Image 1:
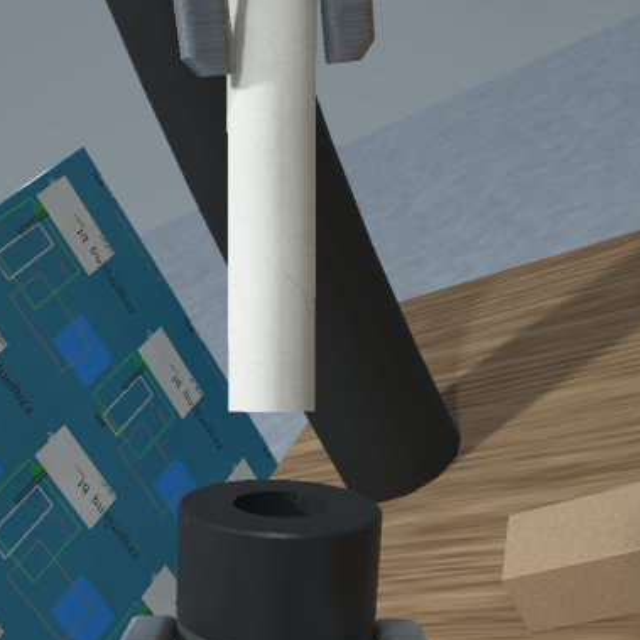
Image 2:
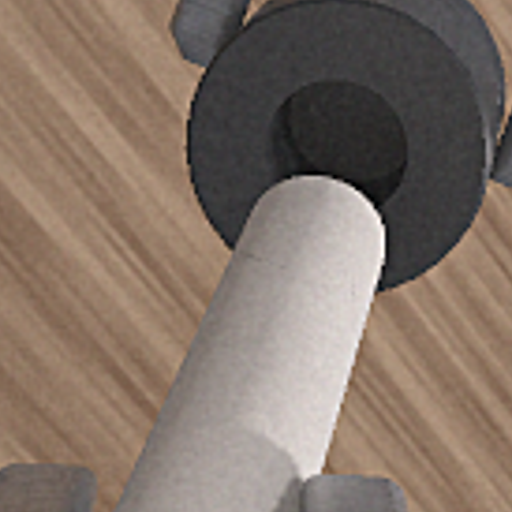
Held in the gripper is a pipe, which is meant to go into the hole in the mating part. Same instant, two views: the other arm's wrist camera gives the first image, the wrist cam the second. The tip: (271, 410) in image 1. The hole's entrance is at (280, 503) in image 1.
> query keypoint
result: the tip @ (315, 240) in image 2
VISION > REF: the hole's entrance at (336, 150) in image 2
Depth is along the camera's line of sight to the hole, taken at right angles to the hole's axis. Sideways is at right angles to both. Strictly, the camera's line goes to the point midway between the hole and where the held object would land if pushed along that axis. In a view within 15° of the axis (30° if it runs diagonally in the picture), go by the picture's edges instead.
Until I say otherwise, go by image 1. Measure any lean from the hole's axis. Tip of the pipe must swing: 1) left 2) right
1
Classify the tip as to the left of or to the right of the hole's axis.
left
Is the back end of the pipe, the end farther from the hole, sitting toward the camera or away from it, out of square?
Away from it
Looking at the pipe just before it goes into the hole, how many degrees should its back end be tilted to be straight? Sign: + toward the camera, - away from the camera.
+8°
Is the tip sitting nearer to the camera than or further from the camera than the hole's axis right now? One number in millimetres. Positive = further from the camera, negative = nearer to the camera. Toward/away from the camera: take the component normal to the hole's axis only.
4.2
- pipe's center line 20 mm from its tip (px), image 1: (271, 238)
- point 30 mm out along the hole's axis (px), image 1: (290, 238)
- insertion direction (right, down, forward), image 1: [-0.04, 0.97, 0.22]
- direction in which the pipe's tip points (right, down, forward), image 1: [0.00, 1.00, 0.08]
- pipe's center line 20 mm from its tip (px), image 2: (267, 368)
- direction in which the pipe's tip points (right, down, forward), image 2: [0.16, -0.37, 0.92]
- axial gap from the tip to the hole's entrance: 10.2 mm
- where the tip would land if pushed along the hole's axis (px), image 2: (334, 205)
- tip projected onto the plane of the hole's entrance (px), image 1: (268, 493)
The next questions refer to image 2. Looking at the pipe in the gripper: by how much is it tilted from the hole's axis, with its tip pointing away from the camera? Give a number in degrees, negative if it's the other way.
-8
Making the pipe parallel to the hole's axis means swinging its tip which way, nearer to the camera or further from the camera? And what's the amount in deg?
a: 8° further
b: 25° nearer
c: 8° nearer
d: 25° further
a
